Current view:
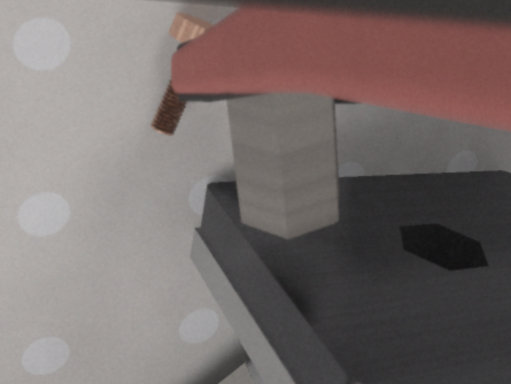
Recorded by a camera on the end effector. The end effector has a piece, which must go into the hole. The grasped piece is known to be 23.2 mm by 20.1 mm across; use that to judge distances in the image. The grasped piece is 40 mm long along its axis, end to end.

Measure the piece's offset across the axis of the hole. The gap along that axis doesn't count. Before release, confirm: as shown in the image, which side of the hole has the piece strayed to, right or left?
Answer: Left
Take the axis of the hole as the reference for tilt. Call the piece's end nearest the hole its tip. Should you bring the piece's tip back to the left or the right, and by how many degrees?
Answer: The left, 12°
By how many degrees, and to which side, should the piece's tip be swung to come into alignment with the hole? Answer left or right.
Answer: 12 degrees, left
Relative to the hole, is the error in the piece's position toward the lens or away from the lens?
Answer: Toward the lens
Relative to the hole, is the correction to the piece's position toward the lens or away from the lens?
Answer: Away from the lens
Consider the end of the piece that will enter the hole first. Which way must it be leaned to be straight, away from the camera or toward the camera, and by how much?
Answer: Toward the camera, 10°
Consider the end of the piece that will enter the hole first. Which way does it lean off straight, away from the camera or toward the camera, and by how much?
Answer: Away from the camera, 10°
